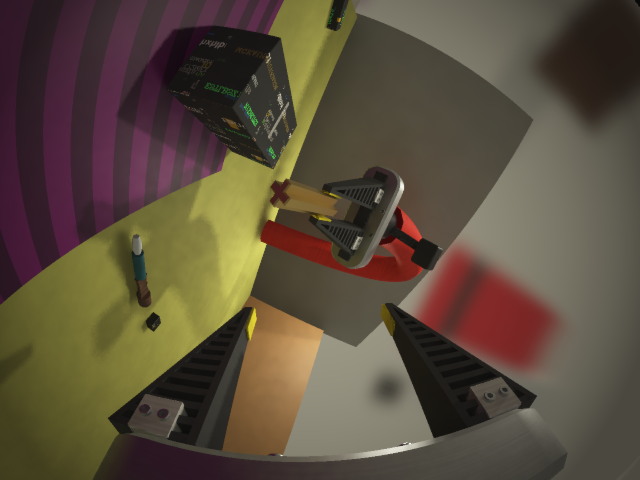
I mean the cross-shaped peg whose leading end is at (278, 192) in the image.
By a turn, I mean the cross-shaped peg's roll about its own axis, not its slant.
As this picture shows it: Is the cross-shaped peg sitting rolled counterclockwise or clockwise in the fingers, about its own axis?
Clockwise

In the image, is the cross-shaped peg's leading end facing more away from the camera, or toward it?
Toward

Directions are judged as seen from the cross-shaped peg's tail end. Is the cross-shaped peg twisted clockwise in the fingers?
No

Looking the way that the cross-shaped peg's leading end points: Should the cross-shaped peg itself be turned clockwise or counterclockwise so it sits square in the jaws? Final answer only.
Clockwise
